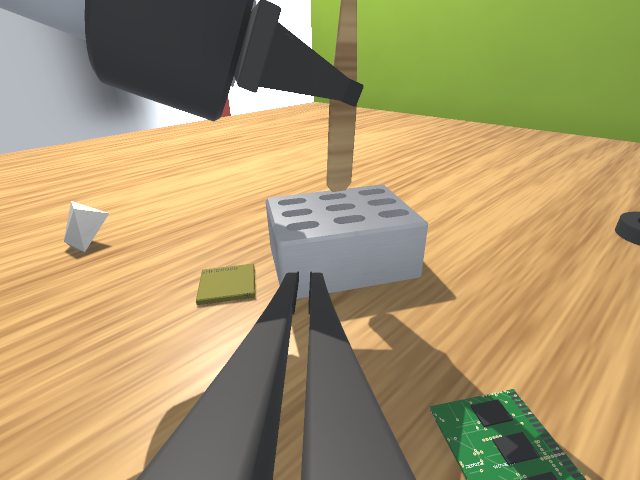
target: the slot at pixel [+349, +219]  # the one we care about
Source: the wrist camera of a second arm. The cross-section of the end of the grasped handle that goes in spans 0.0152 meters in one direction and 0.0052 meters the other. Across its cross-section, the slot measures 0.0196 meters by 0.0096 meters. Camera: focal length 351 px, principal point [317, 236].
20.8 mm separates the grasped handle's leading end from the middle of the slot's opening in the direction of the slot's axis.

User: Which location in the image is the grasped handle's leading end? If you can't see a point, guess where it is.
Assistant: [338, 190]
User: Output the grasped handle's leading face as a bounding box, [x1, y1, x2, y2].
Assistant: [331, 188, 345, 192]
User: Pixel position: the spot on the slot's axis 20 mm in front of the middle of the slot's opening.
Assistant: [349, 187]
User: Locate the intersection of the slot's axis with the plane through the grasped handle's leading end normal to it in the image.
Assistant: [349, 186]
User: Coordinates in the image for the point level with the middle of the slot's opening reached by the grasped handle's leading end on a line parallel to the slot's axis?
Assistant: [338, 223]
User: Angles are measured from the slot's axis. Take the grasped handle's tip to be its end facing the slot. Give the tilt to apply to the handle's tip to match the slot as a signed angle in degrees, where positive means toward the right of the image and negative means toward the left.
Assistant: +3°
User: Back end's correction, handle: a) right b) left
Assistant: b
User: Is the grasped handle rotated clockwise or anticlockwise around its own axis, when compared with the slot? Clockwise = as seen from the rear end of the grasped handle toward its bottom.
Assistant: anticlockwise
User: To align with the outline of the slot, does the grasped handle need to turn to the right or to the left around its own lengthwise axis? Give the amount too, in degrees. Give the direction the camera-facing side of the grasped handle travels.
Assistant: 13 deg left
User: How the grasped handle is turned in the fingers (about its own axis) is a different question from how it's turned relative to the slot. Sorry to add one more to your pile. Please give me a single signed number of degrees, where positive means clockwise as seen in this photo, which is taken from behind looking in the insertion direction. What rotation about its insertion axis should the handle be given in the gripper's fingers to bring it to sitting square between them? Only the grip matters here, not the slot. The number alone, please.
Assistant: 13
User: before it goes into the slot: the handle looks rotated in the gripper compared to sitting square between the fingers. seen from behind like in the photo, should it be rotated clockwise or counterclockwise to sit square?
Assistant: clockwise
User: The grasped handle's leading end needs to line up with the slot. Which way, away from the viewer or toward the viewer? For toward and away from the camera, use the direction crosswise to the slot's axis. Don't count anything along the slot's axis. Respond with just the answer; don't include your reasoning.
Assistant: away
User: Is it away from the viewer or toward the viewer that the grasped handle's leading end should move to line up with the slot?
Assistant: away
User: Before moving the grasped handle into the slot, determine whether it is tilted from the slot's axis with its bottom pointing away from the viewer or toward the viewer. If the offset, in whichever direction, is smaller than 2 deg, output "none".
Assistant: none
